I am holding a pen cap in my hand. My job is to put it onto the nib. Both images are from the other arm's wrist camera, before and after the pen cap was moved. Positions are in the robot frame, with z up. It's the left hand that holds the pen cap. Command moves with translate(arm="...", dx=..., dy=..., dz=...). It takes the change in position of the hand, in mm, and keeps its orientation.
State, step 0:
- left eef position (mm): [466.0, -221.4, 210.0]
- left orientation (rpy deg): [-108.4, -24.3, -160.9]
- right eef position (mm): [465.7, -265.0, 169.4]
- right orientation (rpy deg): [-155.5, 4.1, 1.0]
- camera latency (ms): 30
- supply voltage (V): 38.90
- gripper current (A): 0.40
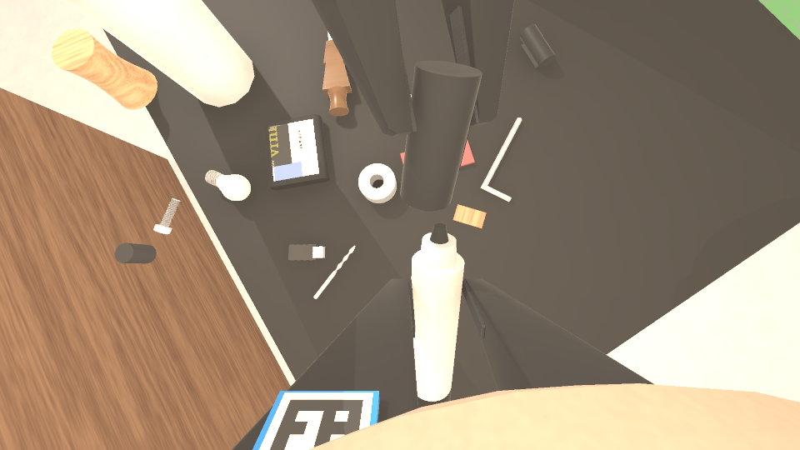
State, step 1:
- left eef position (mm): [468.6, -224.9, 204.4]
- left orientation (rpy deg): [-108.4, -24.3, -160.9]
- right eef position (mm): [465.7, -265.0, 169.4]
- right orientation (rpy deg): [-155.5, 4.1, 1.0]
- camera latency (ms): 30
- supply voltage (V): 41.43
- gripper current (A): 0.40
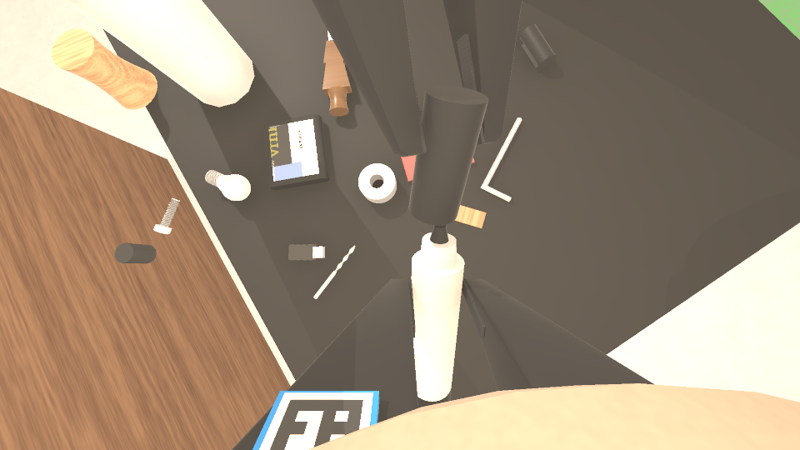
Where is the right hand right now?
[465.7, -265.0, 169.4]
